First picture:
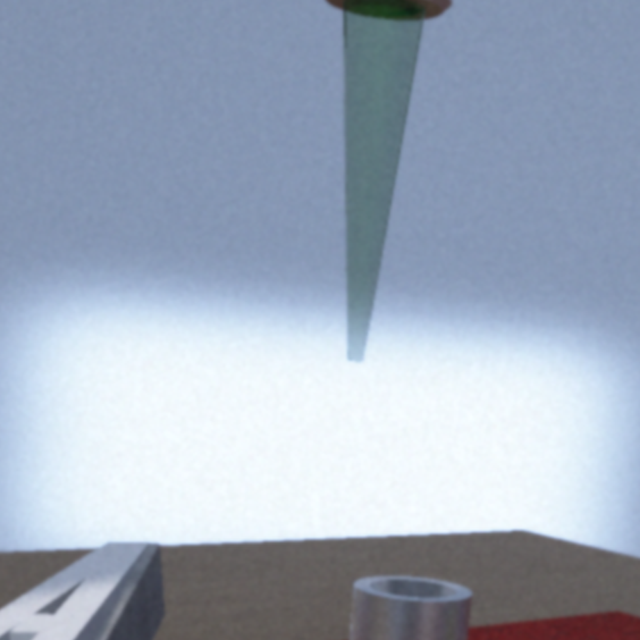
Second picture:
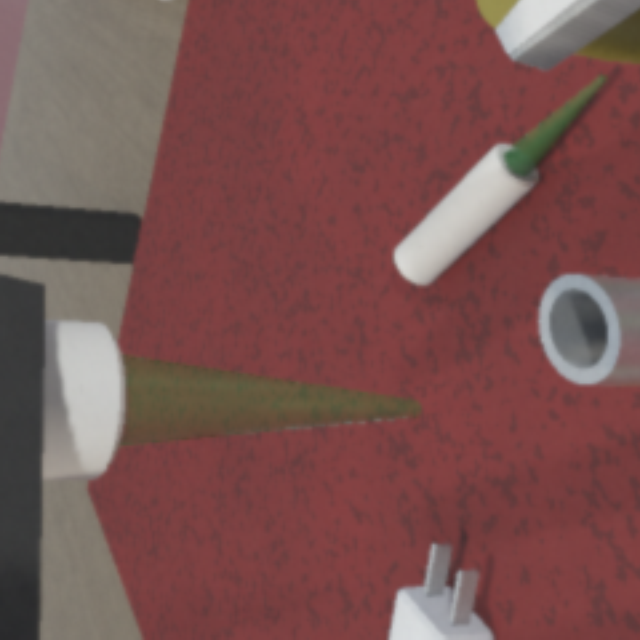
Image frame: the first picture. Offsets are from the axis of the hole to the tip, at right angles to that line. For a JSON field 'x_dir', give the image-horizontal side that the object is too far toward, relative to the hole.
left
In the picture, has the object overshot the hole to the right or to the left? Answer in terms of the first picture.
It has overshot to the left.
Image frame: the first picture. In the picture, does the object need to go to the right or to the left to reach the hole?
It needs to go to the right.
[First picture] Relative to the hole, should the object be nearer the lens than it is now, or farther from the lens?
Nearer
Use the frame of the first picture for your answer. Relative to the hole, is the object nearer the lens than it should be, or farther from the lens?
Farther
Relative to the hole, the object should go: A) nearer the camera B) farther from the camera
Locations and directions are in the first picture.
A
